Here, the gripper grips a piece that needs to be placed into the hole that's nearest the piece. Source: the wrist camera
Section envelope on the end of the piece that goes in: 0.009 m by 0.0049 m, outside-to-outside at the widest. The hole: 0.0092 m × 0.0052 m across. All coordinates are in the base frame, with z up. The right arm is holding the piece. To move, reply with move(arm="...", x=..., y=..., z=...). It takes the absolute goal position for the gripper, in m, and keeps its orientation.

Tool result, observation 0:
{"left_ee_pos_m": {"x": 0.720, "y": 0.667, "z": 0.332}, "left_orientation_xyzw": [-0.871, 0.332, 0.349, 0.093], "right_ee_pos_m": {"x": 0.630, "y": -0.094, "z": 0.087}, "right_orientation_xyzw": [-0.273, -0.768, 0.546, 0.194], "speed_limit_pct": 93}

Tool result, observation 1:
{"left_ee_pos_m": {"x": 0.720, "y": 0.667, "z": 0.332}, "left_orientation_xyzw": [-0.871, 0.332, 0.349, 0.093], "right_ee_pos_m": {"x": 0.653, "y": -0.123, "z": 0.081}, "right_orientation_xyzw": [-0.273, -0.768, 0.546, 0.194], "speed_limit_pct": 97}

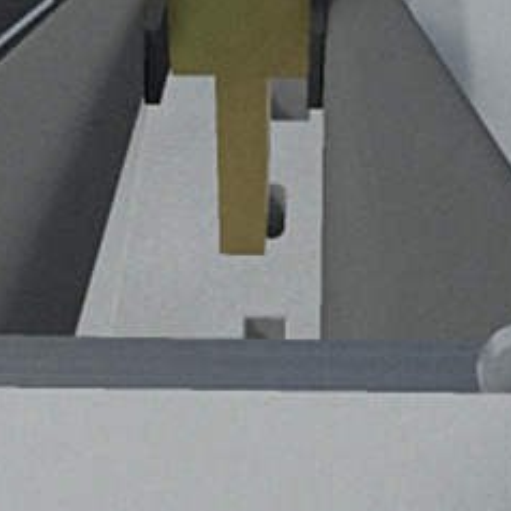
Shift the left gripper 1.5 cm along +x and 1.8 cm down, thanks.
move(arm="left", x=0.735, y=0.667, z=0.314)

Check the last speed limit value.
97%

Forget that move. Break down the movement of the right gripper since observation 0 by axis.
{"x": 0.023, "y": -0.029, "z": -0.006}

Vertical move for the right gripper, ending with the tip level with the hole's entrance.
move(arm="right", x=0.653, y=-0.123, z=0.052)
